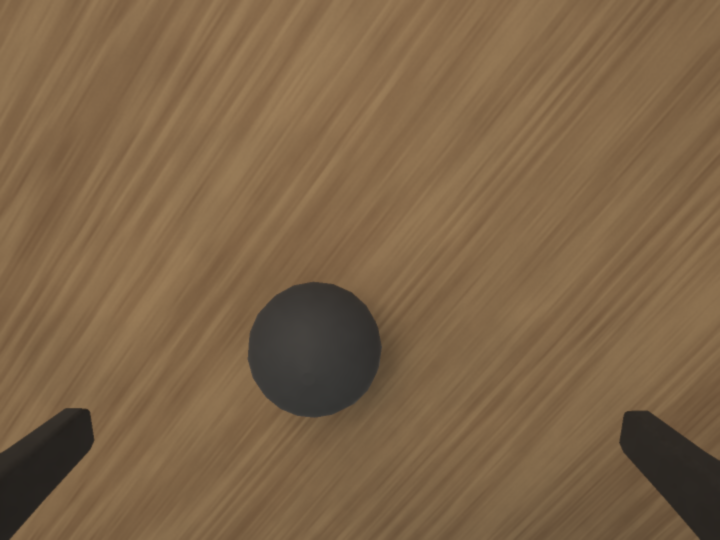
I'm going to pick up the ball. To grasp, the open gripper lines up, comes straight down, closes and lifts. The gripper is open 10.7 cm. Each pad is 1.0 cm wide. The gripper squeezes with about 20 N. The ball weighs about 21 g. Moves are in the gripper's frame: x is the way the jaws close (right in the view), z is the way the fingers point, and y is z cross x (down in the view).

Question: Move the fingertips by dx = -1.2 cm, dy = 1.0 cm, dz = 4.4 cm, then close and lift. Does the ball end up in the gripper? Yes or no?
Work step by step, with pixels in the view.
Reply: Open fingertips: (141, 371) and (493, 372)
Their height above the table: 2.5 cm
Way in: clear.
The fingers overlap it by 1.6 cm from their tips.
Width at the pads: 3.8 cm
Once gripped, the pads press on it about 15° from head-on.
Weight: about 21 g
Center of mass: (315, 347), 0.6 cm horizontally from the middle of where it's gripped
The pads can hold that.
Answer: Yes

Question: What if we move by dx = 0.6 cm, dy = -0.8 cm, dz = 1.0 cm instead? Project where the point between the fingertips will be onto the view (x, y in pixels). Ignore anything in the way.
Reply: (385, 370)

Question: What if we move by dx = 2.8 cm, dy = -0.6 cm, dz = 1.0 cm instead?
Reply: (483, 378)

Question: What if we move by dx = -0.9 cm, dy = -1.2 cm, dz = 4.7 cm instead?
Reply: (328, 301)

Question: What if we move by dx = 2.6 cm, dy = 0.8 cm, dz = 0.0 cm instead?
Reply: (485, 460)

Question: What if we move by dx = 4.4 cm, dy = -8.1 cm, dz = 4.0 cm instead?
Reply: (537, 46)
